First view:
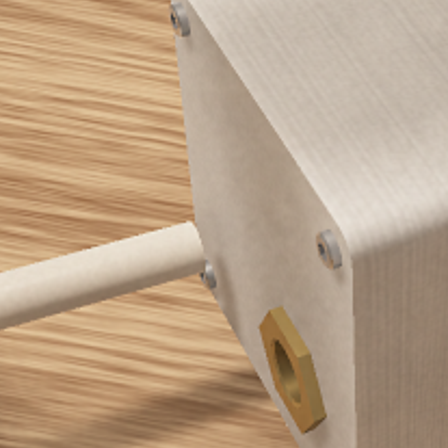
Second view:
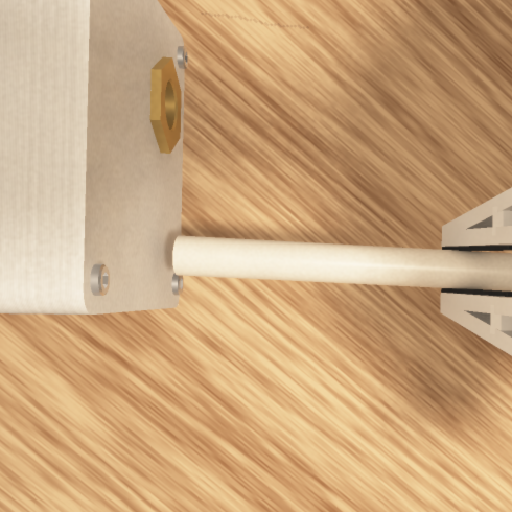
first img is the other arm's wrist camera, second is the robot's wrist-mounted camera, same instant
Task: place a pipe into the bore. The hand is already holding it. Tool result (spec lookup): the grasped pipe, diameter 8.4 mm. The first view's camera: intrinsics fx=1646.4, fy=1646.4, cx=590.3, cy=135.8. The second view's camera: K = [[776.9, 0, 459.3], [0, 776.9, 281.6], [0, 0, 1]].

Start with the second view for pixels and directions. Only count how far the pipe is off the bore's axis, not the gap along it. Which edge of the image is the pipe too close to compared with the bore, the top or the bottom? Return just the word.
bottom
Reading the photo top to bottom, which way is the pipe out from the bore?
Toward the bottom
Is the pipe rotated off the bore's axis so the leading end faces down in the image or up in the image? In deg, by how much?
1° up
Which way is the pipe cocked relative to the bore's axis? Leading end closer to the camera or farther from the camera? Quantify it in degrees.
3° farther
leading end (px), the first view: (196,247)
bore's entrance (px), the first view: (285,373)
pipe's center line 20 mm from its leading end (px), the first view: (70,282)
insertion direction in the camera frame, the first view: [0.85, -0.29, 0.43]
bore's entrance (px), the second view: (171,105)
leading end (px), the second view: (178,255)
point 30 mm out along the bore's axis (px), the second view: (316,112)
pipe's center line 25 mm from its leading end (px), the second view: (297,261)
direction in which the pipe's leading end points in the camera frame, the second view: [-1.00, -0.05, -0.08]
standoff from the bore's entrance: 2 mm
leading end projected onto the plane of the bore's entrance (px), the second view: (170,255)
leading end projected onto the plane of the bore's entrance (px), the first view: (206,243)
